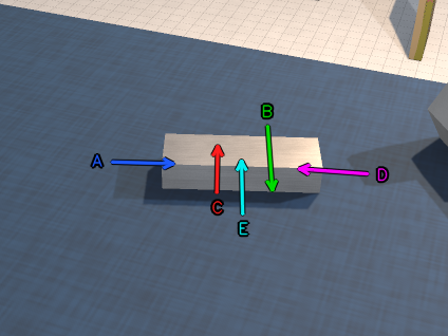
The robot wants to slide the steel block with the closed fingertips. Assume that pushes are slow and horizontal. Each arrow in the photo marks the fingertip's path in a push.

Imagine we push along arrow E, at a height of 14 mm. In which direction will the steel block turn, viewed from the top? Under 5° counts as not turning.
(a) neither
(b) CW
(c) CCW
a
